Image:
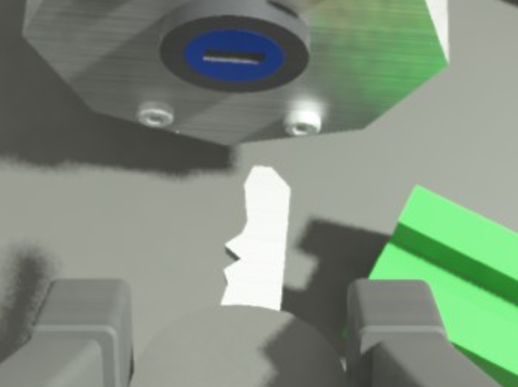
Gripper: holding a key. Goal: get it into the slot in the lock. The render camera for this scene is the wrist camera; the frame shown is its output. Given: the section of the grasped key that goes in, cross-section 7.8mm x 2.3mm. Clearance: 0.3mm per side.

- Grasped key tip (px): (262, 171)
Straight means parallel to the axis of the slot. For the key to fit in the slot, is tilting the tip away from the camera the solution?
No
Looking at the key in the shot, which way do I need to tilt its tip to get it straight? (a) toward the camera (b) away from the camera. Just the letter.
a
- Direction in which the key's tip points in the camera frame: [0.10, -0.87, 0.48]
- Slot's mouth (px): (234, 56)
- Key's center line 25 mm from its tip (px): (245, 340)
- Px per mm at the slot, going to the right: 7.1
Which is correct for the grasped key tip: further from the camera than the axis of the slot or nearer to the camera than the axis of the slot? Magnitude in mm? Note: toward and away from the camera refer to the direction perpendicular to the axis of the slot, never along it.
Further, 1.7 mm
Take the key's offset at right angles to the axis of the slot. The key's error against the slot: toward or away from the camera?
Away
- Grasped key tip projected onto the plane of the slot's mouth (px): (267, 64)
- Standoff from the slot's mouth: 16.8 mm
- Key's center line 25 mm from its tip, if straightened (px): (254, 348)
